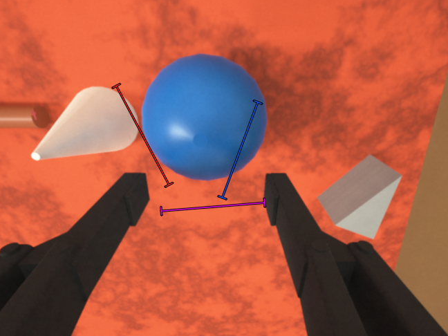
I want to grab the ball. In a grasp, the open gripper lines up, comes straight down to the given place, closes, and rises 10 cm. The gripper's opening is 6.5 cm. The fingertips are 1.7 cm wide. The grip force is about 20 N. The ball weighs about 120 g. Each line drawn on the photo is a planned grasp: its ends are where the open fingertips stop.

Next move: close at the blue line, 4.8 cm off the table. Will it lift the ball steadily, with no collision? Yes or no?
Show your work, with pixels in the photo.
Open fingertips: (222, 197) and (257, 102)
Way in: a finger hits the ball at (245, 101).
Answer: No
